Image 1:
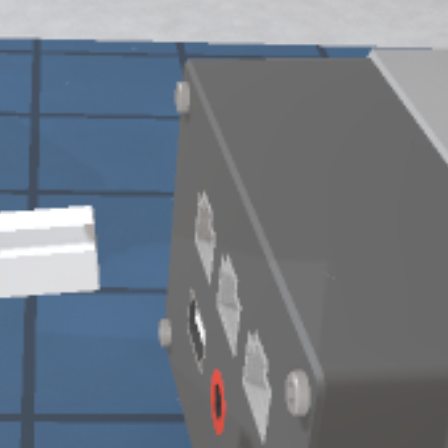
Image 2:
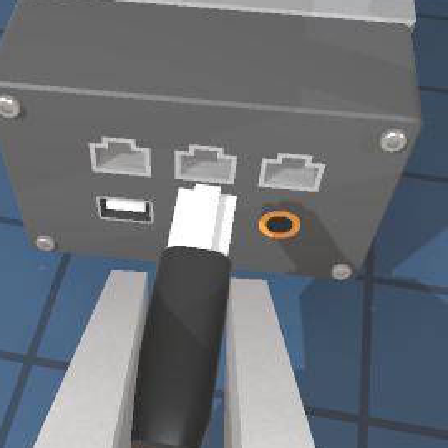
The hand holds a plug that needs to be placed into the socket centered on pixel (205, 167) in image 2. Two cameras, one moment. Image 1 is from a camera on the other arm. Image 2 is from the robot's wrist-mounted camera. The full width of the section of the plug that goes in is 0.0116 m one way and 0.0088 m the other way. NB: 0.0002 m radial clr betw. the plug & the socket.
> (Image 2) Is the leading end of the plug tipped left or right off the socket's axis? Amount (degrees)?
right, 3 deg
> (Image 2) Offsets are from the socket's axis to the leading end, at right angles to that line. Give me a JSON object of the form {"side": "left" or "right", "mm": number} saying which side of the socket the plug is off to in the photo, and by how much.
{"side": "right", "mm": 1.3}
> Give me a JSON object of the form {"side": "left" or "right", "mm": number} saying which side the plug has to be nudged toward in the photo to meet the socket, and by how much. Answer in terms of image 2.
{"side": "left", "mm": 1.3}
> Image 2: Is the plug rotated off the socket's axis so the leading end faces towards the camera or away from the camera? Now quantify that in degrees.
towards, 5 deg
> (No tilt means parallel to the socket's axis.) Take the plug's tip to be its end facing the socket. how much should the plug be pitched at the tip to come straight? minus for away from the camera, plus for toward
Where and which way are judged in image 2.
-5°
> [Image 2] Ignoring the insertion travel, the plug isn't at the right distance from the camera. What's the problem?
It's too close to the camera.
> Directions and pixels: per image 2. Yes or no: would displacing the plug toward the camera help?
No
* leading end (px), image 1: (96, 248)
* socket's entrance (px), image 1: (228, 306)
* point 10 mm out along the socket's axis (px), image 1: (163, 308)
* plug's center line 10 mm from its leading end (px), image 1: (25, 253)
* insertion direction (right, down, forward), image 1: [0.99, -0.04, 0.13]
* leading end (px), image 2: (207, 200)
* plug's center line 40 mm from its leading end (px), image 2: (174, 384)
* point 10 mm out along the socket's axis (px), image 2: (201, 199)
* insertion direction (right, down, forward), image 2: [0.11, -0.84, 0.53]
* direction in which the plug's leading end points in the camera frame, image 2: [0.16, -0.88, 0.45]
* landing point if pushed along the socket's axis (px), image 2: (215, 130)
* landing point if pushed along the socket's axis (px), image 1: (238, 244)
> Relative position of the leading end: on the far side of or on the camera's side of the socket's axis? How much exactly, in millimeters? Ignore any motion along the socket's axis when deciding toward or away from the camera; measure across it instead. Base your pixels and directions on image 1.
camera's side, 7.9 mm
